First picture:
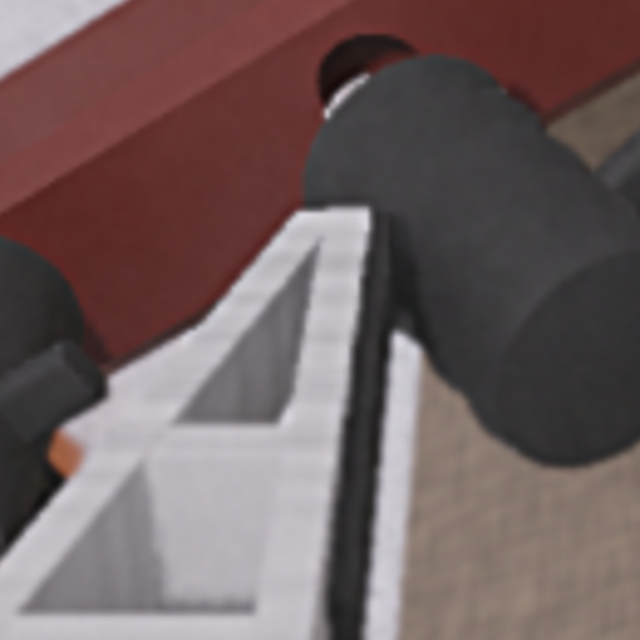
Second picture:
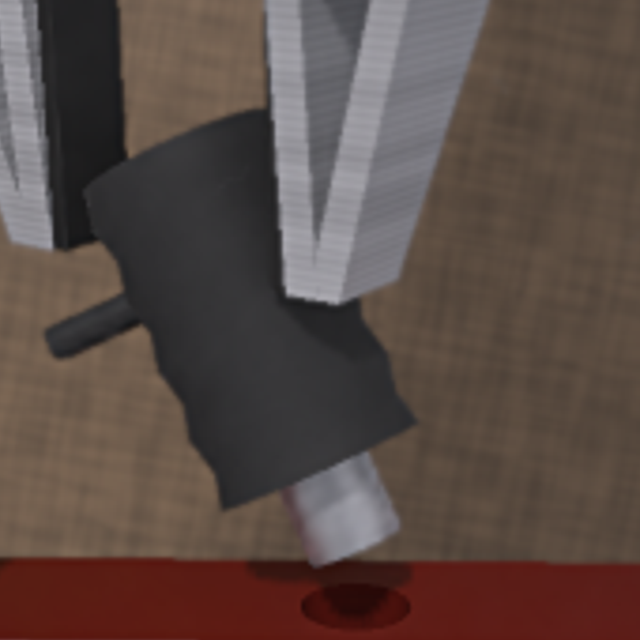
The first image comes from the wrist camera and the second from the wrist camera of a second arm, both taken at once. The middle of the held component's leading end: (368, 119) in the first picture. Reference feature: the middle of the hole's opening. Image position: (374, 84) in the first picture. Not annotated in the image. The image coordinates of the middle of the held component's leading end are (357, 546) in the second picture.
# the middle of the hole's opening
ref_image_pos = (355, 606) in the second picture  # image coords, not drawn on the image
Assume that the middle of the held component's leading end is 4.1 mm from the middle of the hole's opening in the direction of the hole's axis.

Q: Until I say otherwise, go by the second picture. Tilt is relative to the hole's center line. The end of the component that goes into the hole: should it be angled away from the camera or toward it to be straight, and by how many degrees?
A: Away from the camera, 17°

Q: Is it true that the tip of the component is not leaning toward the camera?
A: No

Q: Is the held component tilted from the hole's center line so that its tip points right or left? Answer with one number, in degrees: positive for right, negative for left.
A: 25

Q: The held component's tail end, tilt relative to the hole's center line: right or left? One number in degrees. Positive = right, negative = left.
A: -25

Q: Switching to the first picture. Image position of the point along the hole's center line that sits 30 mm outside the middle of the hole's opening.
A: (335, 405)

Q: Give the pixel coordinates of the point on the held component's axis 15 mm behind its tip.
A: (492, 246)

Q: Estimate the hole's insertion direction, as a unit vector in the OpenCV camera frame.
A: [0.02, -0.46, 0.89]

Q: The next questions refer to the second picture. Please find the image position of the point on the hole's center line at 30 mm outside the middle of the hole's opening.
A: (358, 125)

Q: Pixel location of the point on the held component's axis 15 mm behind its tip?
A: (256, 325)

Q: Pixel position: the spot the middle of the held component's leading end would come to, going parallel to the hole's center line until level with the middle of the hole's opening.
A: (356, 607)

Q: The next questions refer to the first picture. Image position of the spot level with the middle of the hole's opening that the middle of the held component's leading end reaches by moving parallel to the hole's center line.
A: (372, 83)
